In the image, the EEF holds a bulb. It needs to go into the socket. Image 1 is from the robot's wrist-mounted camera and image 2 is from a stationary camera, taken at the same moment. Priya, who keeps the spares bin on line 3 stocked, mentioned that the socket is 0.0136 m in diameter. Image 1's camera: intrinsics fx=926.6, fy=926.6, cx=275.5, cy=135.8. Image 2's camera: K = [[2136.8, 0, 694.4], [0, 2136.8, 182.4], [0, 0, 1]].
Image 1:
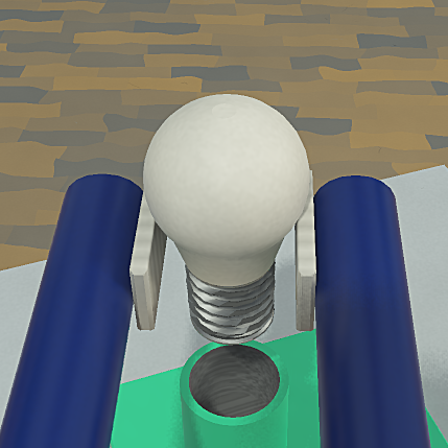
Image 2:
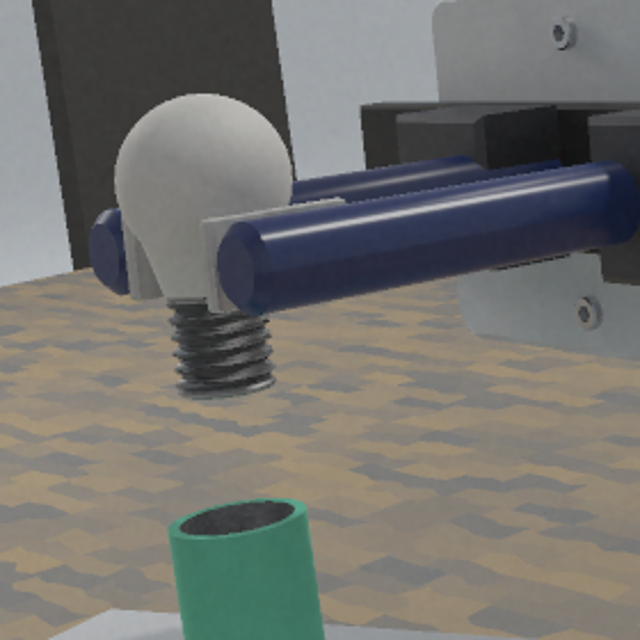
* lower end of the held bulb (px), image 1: (232, 313)
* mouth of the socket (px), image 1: (234, 379)
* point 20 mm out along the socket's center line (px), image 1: (232, 284)
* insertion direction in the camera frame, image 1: [-0.01, 0.81, 0.59]
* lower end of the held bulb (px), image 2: (227, 389)
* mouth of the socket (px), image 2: (237, 518)
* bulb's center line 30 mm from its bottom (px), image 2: (199, 137)
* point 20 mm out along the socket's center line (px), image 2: (213, 353)
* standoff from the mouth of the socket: 15.4 mm
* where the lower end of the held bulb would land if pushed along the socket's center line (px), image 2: (245, 515)
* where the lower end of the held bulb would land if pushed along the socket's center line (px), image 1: (233, 385)
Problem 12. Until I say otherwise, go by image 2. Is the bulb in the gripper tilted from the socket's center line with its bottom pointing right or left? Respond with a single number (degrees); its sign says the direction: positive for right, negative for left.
-2.0
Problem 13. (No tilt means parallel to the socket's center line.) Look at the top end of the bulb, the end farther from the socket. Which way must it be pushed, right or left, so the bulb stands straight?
Left
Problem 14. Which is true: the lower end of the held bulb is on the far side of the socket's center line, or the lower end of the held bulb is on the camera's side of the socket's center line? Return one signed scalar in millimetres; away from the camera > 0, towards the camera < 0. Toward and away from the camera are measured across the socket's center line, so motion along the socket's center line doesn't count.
+0.5
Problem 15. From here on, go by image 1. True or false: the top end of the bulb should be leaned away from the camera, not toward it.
True
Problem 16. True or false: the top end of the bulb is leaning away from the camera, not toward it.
False
